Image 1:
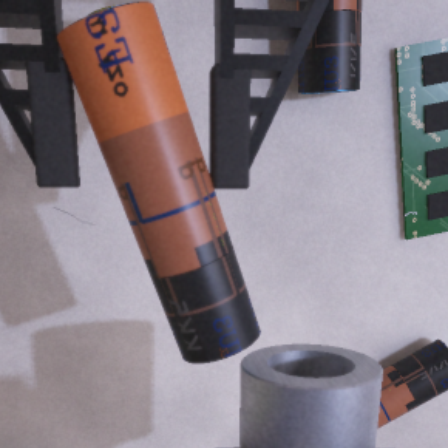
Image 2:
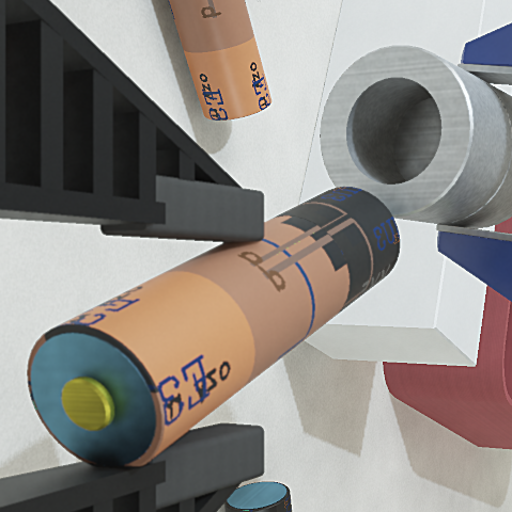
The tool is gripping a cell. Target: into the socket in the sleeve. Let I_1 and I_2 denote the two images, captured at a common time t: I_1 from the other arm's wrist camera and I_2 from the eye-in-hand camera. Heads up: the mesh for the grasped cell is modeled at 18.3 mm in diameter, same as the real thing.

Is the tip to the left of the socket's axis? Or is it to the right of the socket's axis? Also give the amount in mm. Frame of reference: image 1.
left, 19.6 mm
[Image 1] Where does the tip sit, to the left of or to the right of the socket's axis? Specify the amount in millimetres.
left, 19.6 mm
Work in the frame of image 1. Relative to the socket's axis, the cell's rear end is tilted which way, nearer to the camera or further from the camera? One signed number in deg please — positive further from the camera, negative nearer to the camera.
-7
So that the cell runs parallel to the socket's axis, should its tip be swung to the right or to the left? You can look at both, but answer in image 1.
left
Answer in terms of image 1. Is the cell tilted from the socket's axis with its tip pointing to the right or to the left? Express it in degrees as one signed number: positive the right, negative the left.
18
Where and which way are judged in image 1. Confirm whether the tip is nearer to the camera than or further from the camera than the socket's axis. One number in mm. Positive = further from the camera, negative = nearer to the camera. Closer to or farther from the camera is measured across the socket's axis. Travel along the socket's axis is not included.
2.5
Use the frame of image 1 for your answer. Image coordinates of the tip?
x=221, y=344
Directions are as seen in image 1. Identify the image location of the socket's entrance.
x=310, y=363
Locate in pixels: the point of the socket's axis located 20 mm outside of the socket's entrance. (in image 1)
x=315, y=271
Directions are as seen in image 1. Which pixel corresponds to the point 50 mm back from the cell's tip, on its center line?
x=136, y=108
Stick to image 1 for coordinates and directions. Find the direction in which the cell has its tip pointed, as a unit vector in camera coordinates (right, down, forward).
[0.31, 0.87, 0.39]
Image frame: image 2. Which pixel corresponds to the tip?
x=353, y=236
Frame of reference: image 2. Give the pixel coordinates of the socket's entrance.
x=392, y=130
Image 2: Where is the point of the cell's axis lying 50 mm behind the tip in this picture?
x=176, y=348
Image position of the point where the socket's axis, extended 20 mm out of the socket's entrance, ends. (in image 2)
x=332, y=110
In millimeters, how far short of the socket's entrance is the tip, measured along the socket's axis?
2.9 mm
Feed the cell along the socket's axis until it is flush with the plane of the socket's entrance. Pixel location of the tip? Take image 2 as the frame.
x=361, y=237
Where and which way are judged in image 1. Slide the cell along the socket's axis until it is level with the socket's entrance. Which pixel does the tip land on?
x=221, y=357
